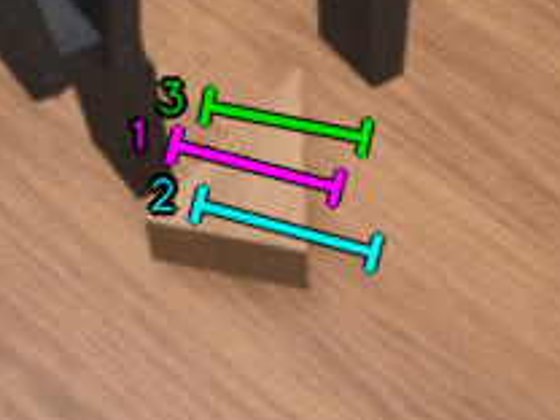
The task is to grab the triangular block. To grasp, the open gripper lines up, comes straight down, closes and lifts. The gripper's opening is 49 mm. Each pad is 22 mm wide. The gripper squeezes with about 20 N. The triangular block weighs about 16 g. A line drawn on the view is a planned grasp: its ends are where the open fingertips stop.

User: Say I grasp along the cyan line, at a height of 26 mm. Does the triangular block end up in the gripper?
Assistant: No.
